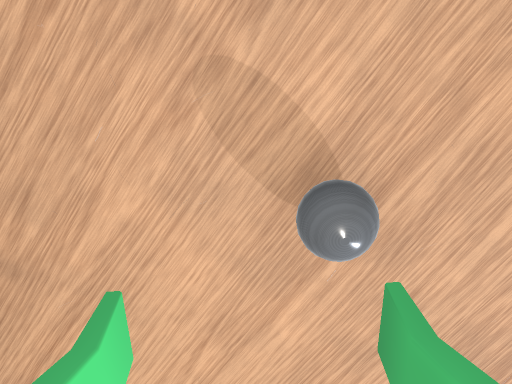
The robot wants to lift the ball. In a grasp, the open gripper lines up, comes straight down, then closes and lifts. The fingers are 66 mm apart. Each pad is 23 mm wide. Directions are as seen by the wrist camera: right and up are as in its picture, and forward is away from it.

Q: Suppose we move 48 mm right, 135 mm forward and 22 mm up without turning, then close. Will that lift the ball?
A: Yes.

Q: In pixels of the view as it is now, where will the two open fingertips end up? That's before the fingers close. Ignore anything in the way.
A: (282, 214) and (399, 211)

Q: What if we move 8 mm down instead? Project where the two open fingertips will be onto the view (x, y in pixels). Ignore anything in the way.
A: (128, 358) and (380, 349)

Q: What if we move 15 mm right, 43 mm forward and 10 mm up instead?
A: (205, 263) and (391, 257)

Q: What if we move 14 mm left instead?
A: (73, 327) and (326, 318)

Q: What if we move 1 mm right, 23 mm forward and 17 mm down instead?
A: (152, 359) and (364, 352)

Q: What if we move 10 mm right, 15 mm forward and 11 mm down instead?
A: (178, 347) and (401, 340)
